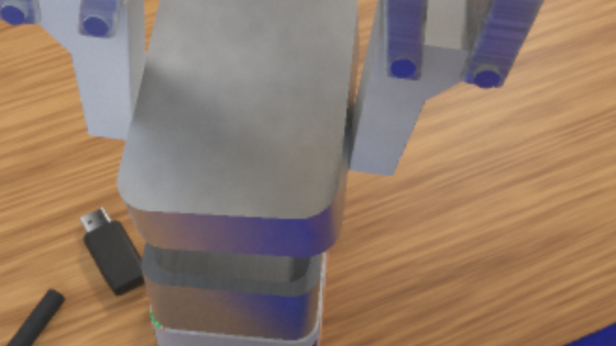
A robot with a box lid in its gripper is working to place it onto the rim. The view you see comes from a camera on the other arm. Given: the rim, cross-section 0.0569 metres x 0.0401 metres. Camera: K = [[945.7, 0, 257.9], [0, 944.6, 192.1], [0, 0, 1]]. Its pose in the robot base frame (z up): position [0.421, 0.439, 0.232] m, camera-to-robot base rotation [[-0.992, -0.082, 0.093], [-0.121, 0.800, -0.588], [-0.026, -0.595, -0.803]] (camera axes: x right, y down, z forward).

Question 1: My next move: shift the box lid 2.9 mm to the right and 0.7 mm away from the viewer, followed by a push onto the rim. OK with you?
Not yet. That move goes the wrong way. Tilt the box lid's top 6° to the right and 5° away from the viewer, pivoting on its leading end. Shift the box lid 2.9 mm to the left and 0.7 mm away from the viewer. Then slide it straight on.
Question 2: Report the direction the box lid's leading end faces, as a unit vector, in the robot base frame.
[-0.08, -0.11, -0.99]
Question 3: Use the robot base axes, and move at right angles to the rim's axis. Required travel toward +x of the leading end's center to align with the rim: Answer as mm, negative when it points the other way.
2.9
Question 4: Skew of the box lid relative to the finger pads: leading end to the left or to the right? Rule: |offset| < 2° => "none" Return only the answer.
Right
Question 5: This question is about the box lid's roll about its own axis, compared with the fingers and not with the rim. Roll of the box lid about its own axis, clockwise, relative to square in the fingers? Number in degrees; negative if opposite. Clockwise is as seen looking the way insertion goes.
0
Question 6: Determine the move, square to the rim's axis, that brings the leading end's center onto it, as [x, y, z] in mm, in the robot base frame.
[2.9, -0.2, 0.0]
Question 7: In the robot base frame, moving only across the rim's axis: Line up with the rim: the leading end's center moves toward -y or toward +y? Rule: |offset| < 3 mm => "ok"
ok
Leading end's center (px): (252,130)
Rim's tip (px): (242,187)
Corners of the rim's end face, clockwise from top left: (179,93), (335,104), (316,299), (136,282)
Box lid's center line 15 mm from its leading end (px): (242,89)
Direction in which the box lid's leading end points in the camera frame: [0.12, 0.51, 0.85]
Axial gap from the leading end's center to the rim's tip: 21.3 mm
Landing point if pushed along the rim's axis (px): (254,189)
